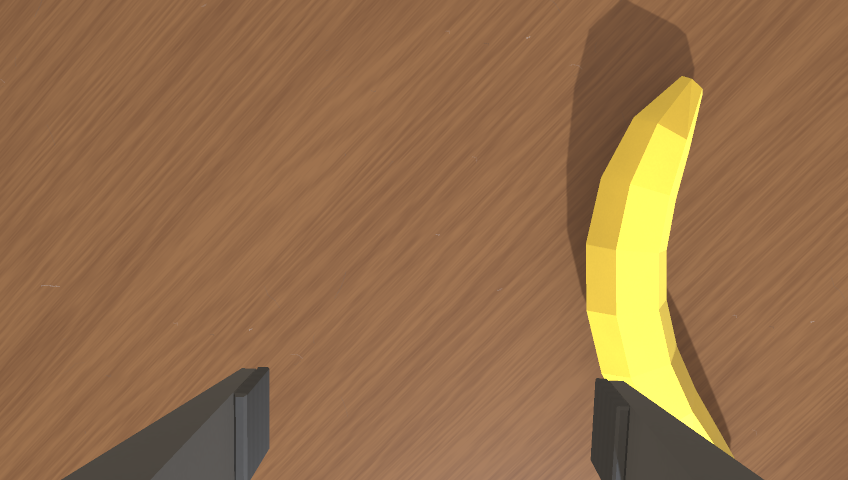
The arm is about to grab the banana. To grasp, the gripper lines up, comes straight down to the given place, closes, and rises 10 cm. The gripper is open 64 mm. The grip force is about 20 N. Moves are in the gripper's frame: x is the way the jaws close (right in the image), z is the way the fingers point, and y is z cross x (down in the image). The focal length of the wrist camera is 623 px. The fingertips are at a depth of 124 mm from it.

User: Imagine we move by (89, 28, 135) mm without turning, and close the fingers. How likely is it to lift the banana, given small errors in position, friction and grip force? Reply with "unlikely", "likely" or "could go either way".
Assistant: unlikely

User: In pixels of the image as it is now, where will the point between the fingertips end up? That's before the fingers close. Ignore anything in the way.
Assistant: (645, 360)

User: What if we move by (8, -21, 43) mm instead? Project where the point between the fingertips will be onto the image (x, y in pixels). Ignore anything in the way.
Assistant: (466, 273)

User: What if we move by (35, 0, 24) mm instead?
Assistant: (579, 378)

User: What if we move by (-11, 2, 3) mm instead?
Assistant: (378, 415)

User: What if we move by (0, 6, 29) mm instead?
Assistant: (431, 390)
